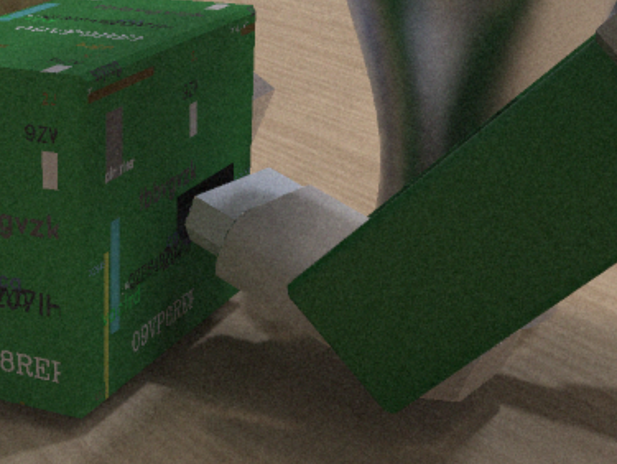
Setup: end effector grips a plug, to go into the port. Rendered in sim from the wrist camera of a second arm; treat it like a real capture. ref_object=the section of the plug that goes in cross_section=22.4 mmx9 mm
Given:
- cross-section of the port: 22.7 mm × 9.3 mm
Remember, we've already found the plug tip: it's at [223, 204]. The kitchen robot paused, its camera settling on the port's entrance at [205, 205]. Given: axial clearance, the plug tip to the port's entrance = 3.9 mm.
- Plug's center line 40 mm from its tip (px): [434, 331]
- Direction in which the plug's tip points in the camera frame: [-0.74, -0.50, 0.46]
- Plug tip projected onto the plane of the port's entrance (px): [201, 200]
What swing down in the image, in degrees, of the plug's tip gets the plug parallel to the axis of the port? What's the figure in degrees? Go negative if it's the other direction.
20.9
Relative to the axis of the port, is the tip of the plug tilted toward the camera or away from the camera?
Away
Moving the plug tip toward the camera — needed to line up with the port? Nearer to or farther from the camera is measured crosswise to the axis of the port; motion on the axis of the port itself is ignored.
No
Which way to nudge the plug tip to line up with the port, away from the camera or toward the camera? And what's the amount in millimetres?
Away, 2.0 mm
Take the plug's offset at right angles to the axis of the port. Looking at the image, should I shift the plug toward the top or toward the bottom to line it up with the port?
Shift it toward the bottom of the image.
